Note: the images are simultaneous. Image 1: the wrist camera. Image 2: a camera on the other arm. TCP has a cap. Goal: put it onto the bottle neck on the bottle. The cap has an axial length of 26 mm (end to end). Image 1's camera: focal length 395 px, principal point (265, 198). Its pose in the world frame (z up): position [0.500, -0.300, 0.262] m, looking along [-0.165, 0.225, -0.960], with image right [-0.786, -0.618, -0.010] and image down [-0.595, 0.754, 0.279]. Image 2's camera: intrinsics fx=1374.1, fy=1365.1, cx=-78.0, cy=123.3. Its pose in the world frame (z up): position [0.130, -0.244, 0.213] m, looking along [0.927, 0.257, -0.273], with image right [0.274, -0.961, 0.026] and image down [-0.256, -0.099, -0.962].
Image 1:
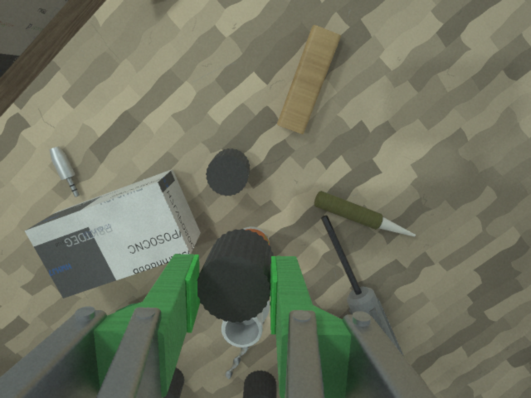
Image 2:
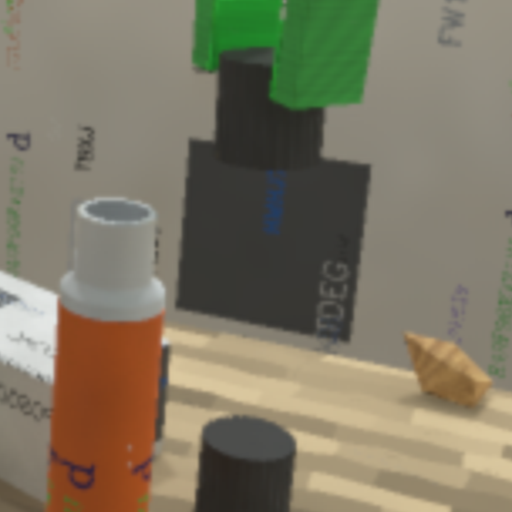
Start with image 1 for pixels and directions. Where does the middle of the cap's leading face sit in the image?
(242, 258)

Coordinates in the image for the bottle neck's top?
(241, 330)

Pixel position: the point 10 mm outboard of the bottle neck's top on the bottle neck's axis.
(240, 344)

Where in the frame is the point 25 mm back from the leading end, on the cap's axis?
(233, 288)

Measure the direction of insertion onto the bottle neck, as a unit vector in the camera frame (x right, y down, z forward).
[0.01, -0.28, 0.96]

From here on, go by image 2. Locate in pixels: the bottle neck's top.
(117, 211)

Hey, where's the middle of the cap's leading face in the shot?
(266, 157)

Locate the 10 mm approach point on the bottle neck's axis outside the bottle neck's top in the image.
(120, 171)

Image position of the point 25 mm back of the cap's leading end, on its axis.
(273, 59)

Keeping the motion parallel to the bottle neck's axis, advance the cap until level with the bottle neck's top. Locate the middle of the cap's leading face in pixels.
(263, 196)

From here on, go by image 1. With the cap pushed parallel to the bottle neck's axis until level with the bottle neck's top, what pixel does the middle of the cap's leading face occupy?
(243, 248)

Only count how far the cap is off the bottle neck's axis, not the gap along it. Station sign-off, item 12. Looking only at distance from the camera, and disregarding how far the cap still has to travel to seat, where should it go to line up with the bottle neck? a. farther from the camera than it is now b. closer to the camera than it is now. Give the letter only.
a

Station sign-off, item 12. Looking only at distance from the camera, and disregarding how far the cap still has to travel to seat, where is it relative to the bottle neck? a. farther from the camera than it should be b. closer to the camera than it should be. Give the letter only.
b

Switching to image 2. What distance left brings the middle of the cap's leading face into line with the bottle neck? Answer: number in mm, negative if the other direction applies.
35

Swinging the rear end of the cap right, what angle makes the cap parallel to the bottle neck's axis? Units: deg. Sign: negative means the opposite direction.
2
